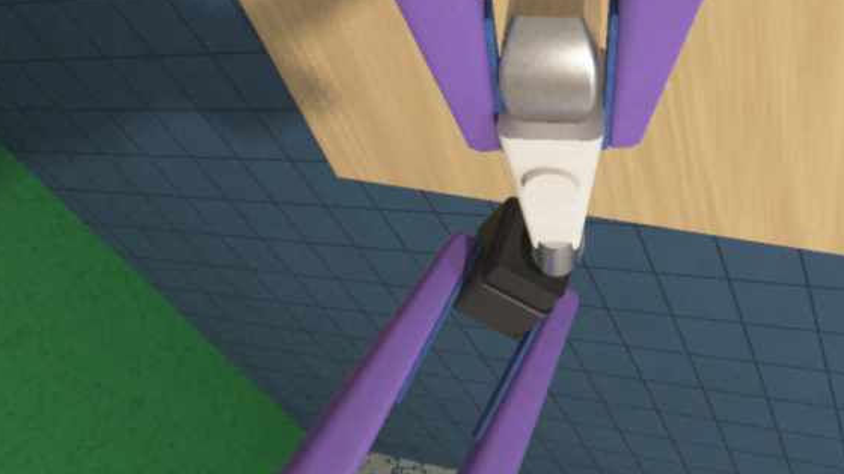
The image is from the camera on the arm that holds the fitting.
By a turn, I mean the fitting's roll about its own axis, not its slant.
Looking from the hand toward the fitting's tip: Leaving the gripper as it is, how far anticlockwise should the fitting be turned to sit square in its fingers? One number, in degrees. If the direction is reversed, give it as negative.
4

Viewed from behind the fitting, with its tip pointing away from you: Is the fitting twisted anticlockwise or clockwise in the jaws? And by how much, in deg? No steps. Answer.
4 deg clockwise
